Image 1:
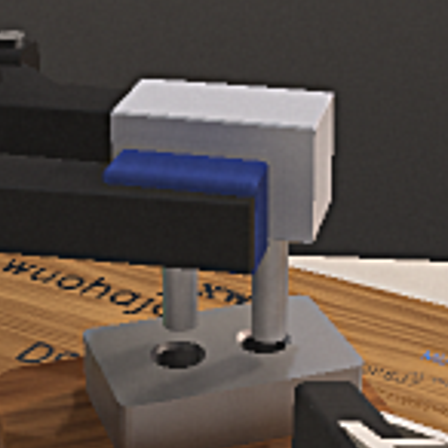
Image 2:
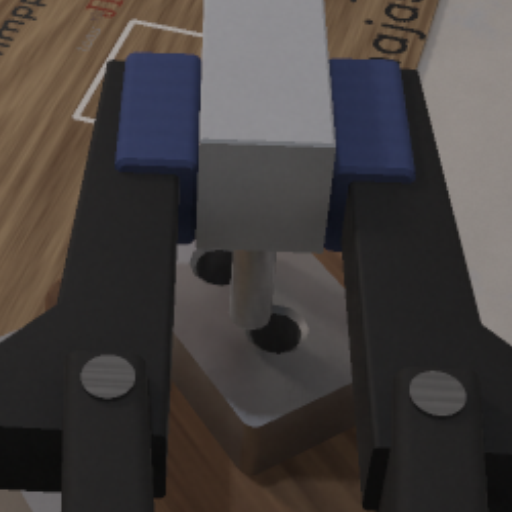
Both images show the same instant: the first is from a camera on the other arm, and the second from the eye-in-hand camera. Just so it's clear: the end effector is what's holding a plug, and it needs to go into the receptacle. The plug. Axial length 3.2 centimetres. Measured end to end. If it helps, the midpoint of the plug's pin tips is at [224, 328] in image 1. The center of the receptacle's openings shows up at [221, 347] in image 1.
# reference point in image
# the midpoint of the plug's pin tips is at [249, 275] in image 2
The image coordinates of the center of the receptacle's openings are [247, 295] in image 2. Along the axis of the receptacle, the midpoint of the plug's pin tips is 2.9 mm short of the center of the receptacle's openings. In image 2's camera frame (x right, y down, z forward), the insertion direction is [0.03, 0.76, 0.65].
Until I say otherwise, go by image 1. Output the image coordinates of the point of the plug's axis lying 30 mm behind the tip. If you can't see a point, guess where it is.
[224, 115]
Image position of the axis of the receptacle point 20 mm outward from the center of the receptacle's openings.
[221, 210]
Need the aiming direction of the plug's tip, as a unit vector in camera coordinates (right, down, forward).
[0.06, 0.90, 0.44]
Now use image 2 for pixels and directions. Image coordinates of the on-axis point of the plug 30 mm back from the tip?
[264, 76]
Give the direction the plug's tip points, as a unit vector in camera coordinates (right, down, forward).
[0.03, 0.76, 0.65]
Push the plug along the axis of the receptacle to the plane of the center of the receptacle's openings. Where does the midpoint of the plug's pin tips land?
[248, 292]
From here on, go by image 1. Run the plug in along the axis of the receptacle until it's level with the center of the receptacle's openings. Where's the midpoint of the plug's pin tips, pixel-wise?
[224, 347]
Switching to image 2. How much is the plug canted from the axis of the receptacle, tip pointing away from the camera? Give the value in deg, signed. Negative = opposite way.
0
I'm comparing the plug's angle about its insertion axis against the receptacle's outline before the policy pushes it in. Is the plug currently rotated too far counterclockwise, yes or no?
No.
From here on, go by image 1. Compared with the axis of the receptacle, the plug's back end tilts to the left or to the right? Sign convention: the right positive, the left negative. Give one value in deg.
0
